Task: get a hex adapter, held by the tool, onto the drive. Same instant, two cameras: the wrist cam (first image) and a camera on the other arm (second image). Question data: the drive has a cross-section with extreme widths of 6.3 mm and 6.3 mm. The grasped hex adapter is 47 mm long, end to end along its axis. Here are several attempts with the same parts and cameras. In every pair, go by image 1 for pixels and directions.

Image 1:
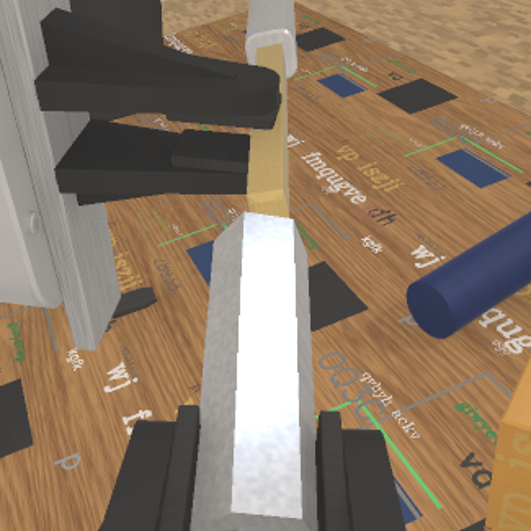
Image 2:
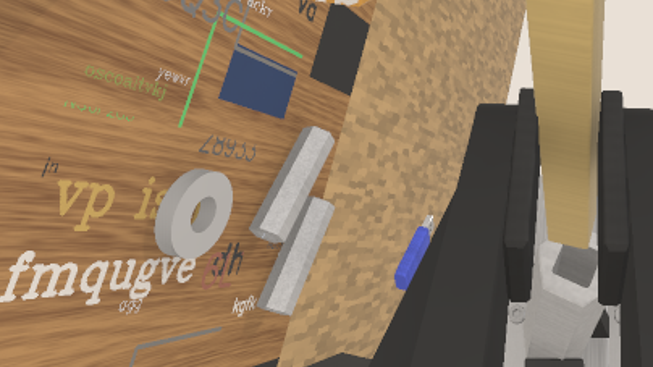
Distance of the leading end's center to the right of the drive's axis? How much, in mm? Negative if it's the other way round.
-1.0
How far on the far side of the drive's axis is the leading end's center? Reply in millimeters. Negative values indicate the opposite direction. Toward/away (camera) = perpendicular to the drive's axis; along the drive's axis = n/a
-0.7
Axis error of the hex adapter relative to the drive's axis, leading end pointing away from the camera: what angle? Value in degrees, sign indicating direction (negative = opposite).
-6.9
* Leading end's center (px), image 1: [260, 246]
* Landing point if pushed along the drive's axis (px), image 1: [262, 208]

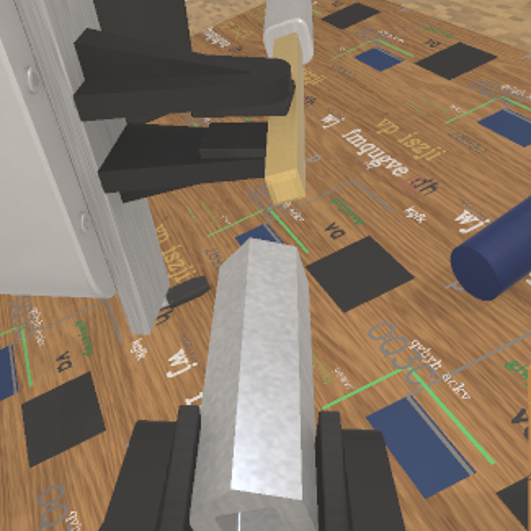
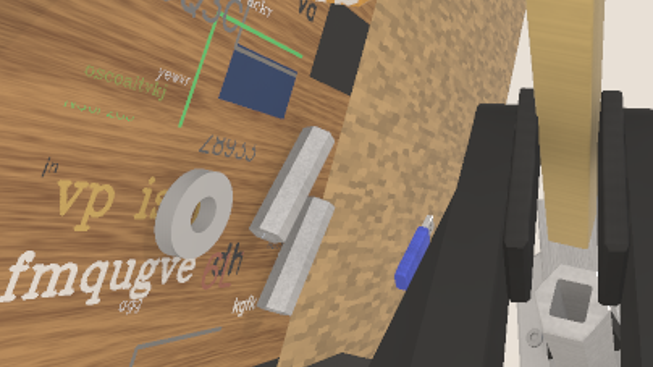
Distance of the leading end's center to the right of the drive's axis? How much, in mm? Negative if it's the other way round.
-3.0
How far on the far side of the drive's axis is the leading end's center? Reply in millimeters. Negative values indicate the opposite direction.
0.8
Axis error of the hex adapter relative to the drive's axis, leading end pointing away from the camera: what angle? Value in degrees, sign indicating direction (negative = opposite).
3.9
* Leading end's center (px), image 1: [264, 274]
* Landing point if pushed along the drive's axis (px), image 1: [268, 194]

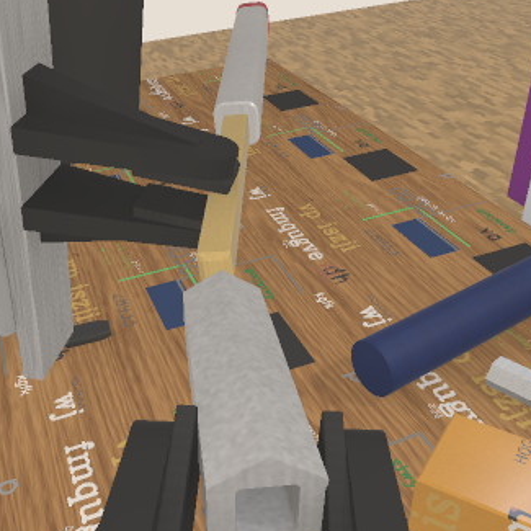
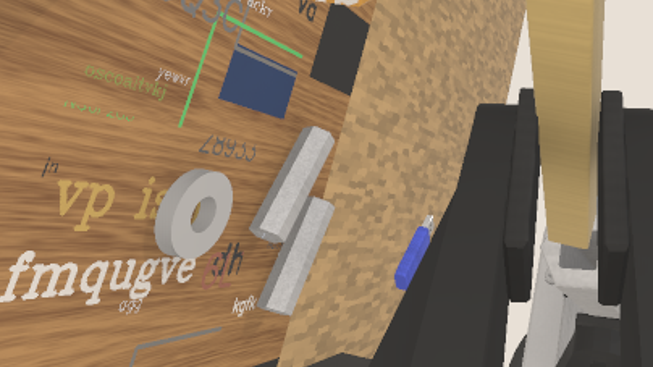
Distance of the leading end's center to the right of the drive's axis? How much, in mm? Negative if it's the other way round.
2.1
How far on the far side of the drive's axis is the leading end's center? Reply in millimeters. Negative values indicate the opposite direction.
-1.1
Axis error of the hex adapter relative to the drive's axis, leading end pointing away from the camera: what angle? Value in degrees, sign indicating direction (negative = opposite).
11.2
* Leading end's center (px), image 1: [221, 309]
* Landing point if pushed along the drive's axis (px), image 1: [227, 267]

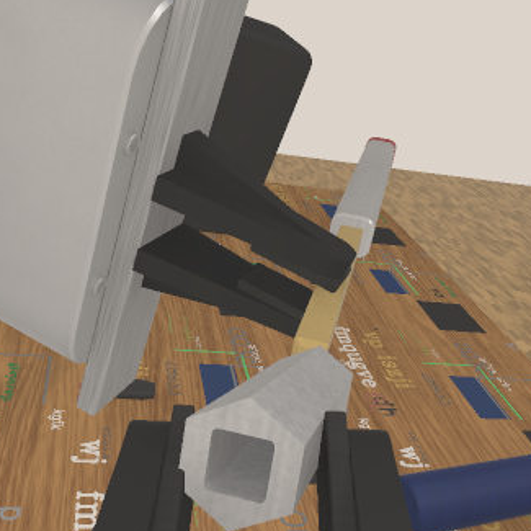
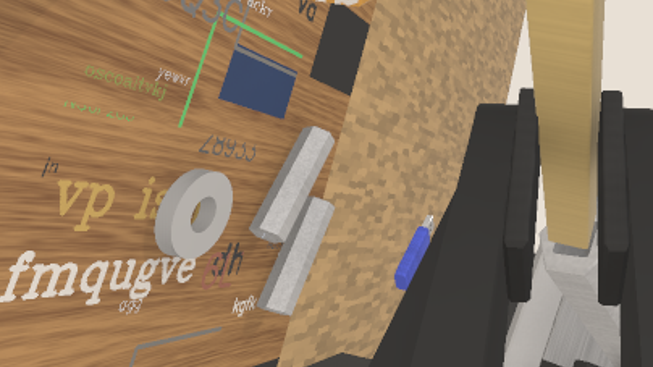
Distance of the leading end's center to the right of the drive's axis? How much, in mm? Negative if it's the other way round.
2.6
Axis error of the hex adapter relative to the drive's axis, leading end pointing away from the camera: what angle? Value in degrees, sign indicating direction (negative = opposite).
20.2
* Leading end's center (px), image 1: [313, 386]
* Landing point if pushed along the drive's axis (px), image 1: [321, 361]

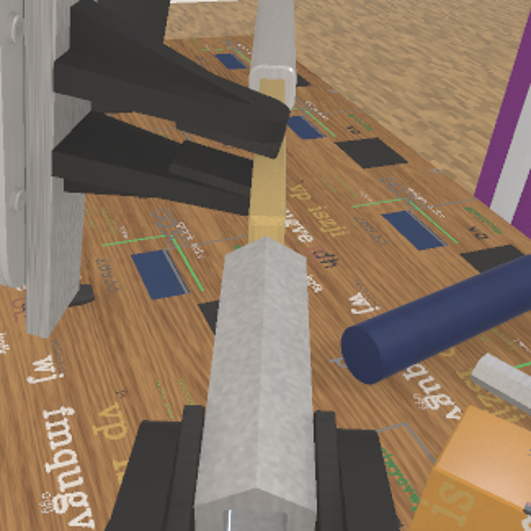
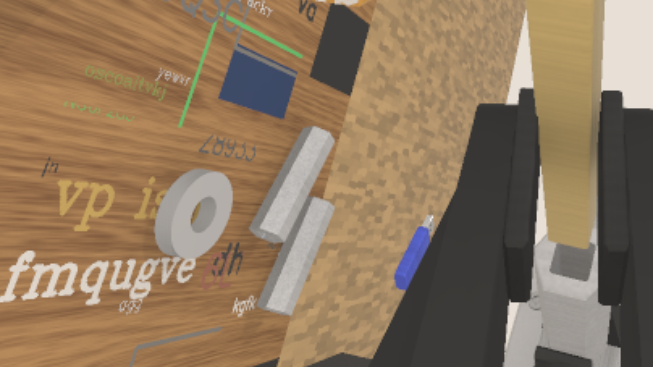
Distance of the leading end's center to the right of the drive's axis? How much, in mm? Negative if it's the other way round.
0.0
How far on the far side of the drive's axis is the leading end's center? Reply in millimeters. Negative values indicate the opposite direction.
0.0
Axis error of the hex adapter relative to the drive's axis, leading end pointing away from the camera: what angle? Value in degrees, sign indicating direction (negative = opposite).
0.0
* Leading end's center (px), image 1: [264, 274]
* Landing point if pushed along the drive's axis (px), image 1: [266, 235]
